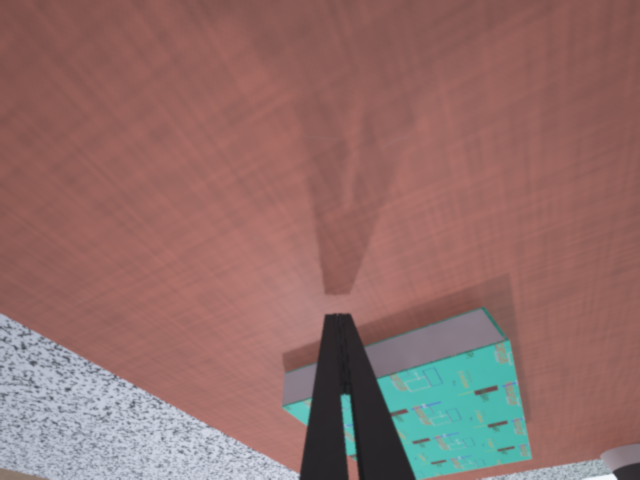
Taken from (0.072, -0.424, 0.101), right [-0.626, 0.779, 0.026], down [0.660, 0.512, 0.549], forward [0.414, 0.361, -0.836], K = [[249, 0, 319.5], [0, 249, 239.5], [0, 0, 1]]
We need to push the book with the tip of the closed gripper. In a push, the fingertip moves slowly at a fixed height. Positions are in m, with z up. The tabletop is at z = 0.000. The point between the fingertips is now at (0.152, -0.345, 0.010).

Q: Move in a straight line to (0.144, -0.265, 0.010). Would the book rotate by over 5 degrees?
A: Yes.
